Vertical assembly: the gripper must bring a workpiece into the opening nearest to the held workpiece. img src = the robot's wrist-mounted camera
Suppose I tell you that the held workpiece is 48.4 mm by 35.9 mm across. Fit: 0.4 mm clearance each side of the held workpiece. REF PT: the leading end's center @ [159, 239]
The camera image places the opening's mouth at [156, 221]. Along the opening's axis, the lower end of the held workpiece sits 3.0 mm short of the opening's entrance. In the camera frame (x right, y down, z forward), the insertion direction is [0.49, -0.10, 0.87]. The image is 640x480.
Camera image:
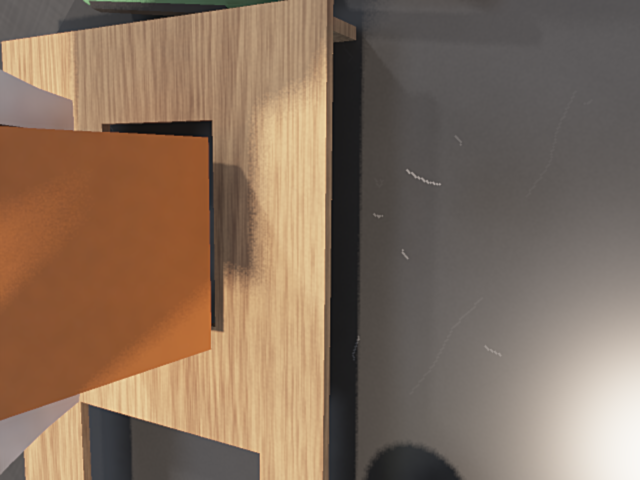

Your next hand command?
Swing the workpiece's tail end 6° towards the camera, pivoting on its leading end. Move the workpiece 4.5 mm up in the image and 3.3 mm away from the camera. Then slide it straight in.
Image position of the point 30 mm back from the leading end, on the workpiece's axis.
[44, 253]
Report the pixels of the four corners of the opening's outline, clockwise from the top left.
[101, 123], [212, 119], [215, 327], [108, 308]
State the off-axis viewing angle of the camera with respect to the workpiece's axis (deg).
50°
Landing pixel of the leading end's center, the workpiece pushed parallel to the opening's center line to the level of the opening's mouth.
[168, 238]
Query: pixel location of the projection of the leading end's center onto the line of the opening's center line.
[147, 222]
